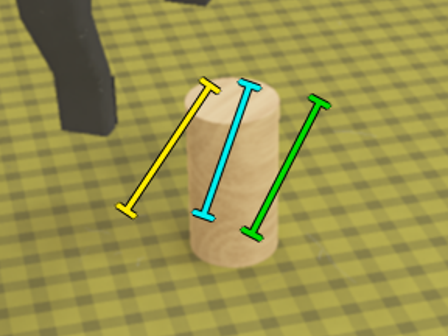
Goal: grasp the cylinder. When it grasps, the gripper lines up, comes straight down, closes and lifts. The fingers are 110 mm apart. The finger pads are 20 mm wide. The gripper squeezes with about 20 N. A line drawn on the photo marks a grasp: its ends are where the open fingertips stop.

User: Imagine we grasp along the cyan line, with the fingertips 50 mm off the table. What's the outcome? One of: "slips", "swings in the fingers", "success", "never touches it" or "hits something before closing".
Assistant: success
